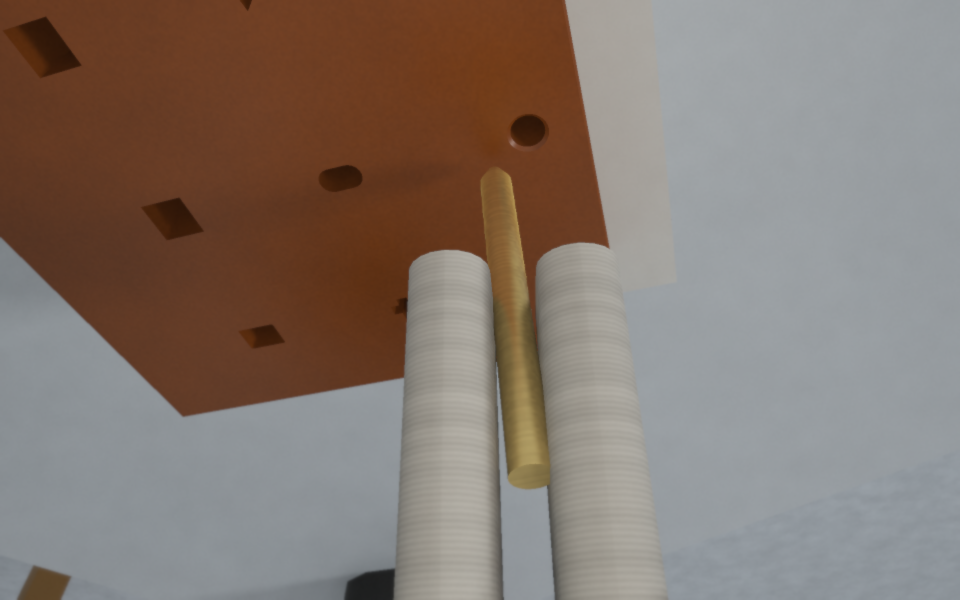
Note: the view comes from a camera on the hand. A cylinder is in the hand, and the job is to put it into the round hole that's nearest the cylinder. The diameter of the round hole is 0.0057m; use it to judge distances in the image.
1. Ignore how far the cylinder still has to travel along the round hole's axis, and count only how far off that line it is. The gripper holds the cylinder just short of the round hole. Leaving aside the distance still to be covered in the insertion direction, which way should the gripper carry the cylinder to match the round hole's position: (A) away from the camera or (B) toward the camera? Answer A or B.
B

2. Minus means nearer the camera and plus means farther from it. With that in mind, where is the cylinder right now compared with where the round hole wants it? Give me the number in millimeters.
+4.9 mm

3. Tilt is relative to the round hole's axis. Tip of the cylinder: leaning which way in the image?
Left

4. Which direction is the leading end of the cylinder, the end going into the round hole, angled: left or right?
left

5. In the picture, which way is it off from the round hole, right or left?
left

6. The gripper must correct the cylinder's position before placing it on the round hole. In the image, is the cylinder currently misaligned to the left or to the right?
To the left

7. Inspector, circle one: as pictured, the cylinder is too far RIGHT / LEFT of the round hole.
Left
